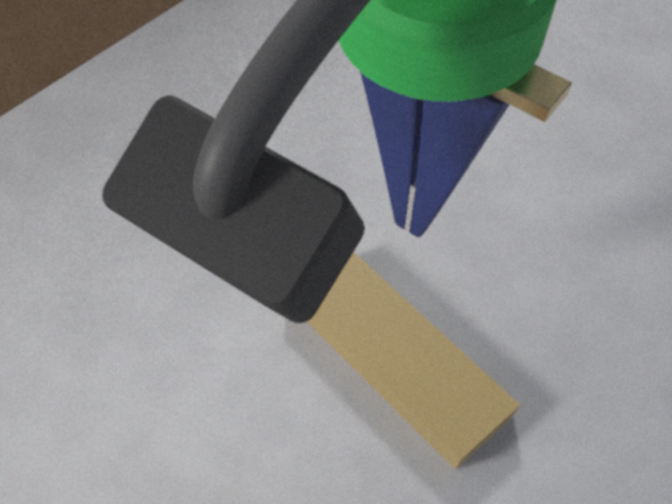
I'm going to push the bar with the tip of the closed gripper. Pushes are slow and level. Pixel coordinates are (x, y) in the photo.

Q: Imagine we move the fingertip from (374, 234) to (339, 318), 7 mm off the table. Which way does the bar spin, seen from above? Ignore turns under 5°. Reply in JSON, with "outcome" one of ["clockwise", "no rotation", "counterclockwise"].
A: {"outcome": "counterclockwise"}
